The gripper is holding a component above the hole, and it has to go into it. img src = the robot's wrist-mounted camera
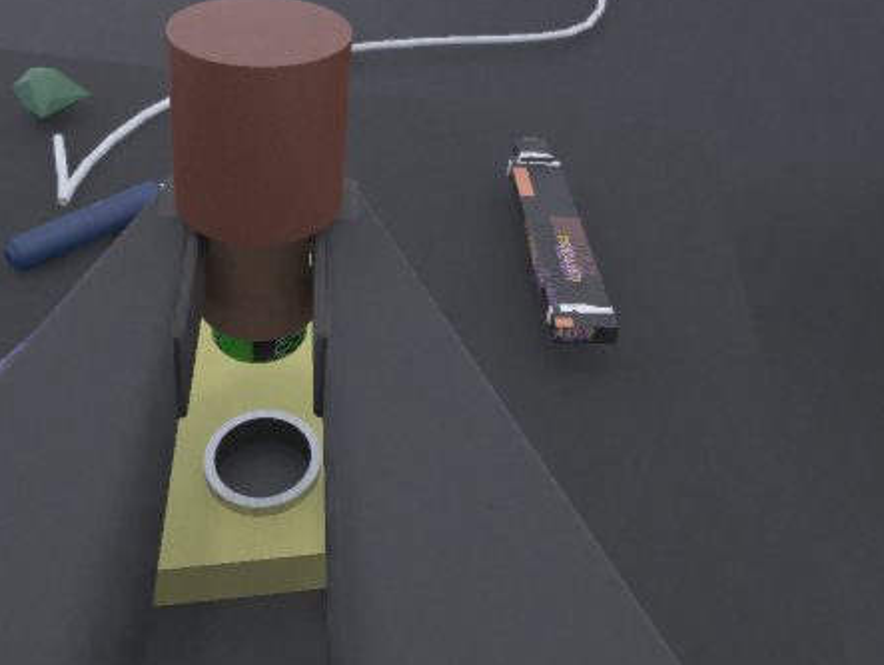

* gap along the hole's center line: 0.028 m
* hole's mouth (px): (263, 455)
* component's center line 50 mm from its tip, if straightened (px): (248, 55)
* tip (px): (259, 331)
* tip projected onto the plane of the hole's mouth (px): (263, 444)
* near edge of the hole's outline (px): (264, 497)
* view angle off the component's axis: 48°
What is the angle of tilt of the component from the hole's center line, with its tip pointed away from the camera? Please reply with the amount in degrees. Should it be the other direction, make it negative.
-2
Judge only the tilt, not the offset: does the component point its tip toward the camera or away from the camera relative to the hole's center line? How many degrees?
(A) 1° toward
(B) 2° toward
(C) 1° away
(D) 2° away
B
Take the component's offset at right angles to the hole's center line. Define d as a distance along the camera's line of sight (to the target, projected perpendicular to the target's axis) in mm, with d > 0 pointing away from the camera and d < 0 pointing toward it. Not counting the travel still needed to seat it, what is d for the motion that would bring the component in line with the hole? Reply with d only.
-2
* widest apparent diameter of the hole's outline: 98 px
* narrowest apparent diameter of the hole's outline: 80 px
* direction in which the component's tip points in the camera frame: [-0.06, 0.87, 0.49]
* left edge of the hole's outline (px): (213, 459)
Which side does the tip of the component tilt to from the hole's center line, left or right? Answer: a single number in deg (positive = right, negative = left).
-2
